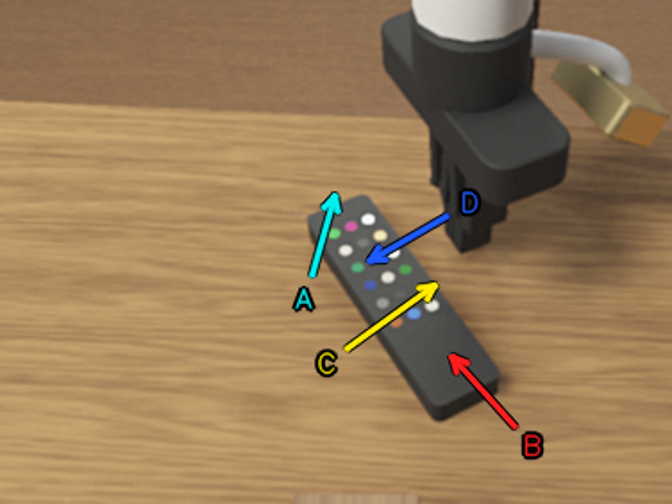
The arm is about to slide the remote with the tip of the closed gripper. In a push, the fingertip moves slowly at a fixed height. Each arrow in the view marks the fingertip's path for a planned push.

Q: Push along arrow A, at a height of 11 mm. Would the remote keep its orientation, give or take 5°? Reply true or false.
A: false
